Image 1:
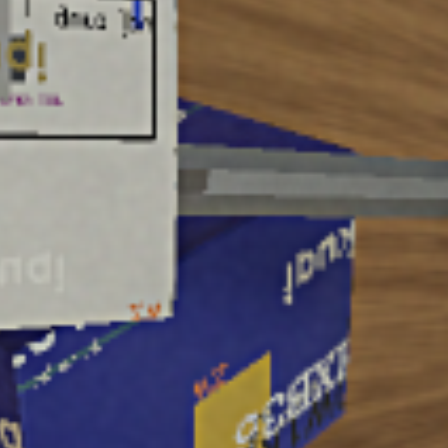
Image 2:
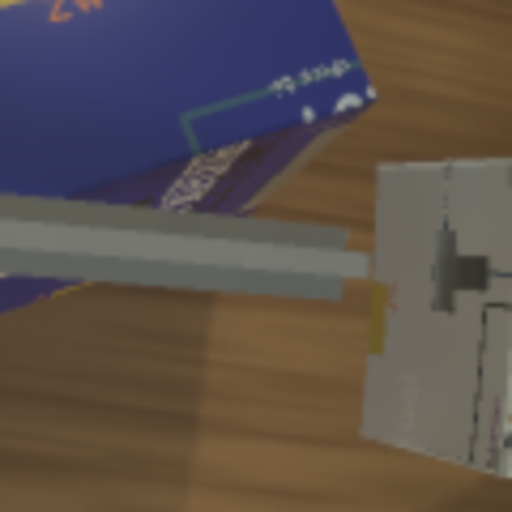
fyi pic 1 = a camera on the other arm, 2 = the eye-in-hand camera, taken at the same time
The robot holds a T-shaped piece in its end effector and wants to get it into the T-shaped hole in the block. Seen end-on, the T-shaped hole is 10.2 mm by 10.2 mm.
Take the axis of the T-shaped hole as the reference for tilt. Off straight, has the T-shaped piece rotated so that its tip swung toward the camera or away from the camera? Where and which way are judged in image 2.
Toward the camera
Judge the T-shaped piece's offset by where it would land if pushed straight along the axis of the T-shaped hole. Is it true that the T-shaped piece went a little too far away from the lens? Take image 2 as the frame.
Yes
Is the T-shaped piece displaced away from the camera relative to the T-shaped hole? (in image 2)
Yes
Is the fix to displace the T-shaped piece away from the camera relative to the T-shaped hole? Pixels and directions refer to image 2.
No
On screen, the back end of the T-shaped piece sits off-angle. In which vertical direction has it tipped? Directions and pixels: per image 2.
Up
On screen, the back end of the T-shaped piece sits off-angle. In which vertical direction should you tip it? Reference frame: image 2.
Down
